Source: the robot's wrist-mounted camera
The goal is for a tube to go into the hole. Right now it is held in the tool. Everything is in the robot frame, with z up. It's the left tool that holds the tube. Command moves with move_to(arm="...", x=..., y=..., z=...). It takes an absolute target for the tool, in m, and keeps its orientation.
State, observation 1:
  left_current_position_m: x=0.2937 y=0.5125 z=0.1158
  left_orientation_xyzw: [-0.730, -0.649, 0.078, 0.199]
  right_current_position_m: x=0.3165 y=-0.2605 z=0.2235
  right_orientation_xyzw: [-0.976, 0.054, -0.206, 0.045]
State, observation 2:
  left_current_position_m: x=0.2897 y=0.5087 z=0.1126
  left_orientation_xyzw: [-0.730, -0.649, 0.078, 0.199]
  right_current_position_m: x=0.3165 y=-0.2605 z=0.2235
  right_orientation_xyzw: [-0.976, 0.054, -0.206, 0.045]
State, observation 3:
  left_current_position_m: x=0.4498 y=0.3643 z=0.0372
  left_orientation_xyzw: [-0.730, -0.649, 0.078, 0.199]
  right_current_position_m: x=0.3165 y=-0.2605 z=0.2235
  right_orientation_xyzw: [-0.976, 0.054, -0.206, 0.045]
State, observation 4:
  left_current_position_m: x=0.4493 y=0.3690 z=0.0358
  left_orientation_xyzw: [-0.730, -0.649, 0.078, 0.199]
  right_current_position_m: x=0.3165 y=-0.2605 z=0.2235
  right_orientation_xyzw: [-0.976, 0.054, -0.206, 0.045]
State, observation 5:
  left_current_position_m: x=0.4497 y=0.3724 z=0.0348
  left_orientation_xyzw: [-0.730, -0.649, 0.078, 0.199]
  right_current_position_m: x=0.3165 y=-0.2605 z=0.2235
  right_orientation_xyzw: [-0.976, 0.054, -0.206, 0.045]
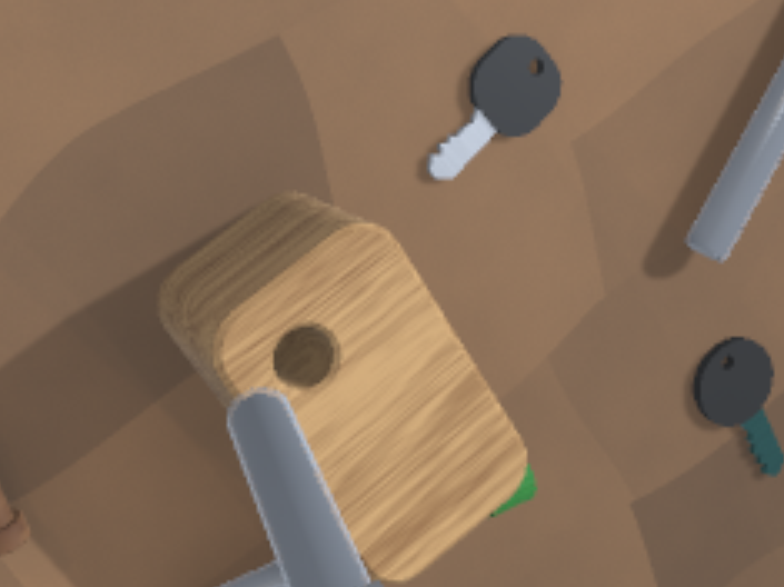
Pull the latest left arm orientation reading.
[-0.730, -0.649, 0.078, 0.199]

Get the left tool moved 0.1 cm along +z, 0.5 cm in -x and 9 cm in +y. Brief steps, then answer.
Now at x=0.4497 y=0.3724 z=0.0348
Move by x=-0.0050 y=0.0900 z=0.0010
x: 0.4497 - 0.0050 = 0.4447
y: 0.3724 + 0.0900 = 0.4624
z: 0.0348 + 0.0010 = 0.0358
=> move_to(arm="left", x=0.4447, y=0.4624, z=0.0358)

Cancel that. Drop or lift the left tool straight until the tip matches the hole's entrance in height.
move_to(arm="left", x=0.4497, y=0.3724, z=0.0110)
